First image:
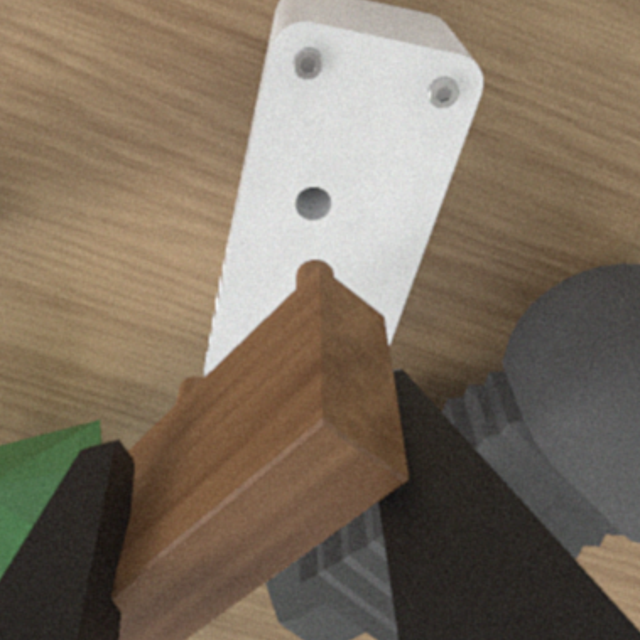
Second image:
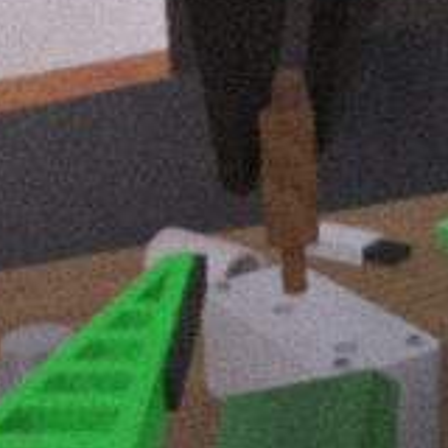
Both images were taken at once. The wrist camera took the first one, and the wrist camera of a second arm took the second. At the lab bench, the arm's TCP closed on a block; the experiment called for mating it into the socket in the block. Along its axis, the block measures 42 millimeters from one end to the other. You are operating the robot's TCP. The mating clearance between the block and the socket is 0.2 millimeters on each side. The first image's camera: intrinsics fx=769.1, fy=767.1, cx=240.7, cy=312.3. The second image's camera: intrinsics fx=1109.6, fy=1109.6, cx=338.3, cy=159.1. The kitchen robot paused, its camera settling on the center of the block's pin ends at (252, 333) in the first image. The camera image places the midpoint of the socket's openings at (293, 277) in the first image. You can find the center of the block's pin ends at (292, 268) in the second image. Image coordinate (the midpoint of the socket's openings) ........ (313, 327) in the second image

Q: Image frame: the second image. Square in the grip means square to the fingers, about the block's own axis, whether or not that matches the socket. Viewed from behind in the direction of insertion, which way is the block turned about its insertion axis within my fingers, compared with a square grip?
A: Anticlockwise
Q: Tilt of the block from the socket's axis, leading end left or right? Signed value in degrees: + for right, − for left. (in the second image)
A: 1
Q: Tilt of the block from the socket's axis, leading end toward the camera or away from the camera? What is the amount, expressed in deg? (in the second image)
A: 1° away
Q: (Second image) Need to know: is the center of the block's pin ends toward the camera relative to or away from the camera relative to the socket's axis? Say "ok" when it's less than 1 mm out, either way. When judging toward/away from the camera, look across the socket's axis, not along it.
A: Toward
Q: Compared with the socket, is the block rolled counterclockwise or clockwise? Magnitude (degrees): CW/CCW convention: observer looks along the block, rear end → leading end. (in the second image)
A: 28° clockwise
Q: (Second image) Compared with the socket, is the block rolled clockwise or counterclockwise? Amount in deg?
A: 28° clockwise
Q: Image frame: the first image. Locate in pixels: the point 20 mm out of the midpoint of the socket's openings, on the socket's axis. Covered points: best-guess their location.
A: (293, 345)
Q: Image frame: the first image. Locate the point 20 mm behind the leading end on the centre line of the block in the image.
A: (242, 421)
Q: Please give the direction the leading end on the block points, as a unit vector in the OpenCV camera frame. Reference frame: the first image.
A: [0.08, -0.53, 0.84]
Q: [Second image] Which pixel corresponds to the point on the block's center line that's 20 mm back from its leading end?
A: (287, 185)
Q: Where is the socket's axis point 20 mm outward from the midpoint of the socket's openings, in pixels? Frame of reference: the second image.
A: (310, 248)
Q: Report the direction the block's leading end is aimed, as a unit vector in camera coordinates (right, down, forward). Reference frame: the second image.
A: [0.04, 0.96, 0.28]
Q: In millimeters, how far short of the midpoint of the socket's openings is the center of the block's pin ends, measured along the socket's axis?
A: 16.8 mm
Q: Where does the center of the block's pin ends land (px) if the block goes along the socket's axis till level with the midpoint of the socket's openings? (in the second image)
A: (295, 335)
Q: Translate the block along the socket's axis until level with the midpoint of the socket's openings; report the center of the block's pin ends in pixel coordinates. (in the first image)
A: (257, 278)
